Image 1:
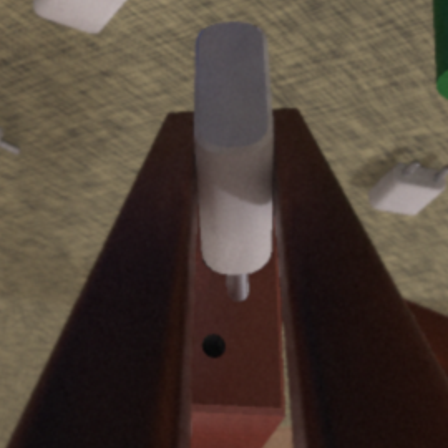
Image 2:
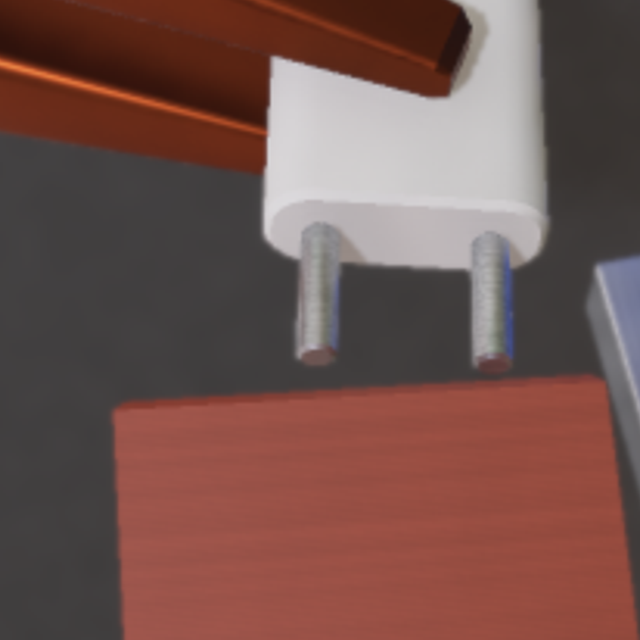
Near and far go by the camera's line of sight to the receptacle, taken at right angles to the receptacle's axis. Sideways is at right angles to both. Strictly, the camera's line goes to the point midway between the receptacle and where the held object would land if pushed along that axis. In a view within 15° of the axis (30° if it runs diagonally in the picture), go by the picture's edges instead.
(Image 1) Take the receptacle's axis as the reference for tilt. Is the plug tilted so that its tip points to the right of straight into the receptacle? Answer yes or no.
yes
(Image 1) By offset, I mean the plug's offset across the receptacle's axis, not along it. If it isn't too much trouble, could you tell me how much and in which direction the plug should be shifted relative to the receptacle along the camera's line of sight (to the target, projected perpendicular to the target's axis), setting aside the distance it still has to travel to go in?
9 mm toward the camera
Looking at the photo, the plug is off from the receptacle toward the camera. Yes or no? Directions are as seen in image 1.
No
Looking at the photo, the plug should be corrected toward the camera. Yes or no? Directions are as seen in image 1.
Yes
